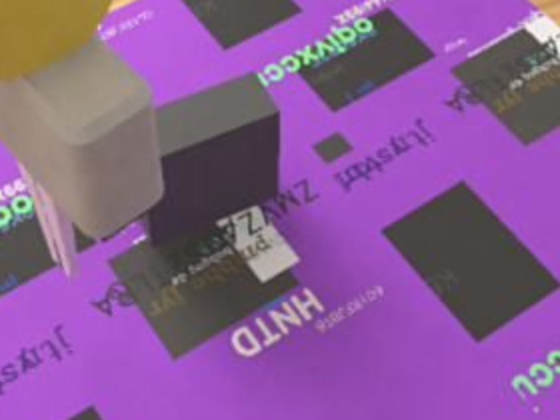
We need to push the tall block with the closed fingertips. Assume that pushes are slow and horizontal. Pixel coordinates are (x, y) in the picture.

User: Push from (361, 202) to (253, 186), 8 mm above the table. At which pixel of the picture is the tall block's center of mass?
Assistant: (202, 160)

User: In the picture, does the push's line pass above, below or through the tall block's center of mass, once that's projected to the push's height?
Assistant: Above it

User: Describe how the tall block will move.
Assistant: It slides, and turns counterclockwise by about 10° (seen from above).
